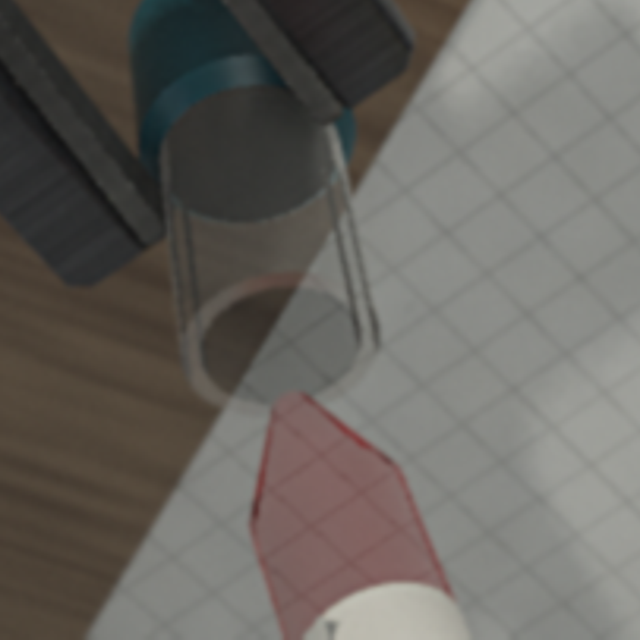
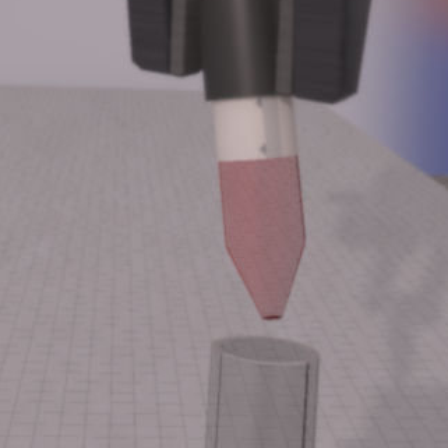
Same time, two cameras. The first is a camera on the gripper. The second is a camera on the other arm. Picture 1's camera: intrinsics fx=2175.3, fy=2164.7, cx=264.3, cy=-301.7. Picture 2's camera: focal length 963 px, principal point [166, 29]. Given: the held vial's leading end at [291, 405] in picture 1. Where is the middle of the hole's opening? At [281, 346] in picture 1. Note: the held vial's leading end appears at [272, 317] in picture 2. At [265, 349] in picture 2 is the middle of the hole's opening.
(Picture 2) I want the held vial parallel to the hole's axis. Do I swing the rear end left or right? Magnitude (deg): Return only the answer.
right, 9 degrees

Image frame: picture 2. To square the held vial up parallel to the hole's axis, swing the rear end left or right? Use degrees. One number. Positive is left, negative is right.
-9

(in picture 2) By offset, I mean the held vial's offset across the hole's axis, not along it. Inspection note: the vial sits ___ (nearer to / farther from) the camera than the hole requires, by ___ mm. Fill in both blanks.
Farther from, 2 mm

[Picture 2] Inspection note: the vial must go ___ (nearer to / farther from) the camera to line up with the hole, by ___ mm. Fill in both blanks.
Nearer to, 2 mm

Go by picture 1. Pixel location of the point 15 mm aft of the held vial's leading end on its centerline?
[356, 584]

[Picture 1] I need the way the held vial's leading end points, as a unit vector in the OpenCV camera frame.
[-0.25, -0.42, 0.87]

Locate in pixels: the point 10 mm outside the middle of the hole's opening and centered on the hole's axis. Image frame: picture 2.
[269, 266]

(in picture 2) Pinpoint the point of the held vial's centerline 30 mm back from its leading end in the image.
[250, 76]

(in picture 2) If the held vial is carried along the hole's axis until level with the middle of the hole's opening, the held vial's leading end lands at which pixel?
[270, 346]

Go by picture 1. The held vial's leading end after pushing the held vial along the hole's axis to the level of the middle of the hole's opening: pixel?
[284, 365]

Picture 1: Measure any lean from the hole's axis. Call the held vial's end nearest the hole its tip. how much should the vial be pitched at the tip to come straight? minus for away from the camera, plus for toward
+3°

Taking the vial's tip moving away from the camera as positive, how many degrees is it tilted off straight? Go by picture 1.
3°
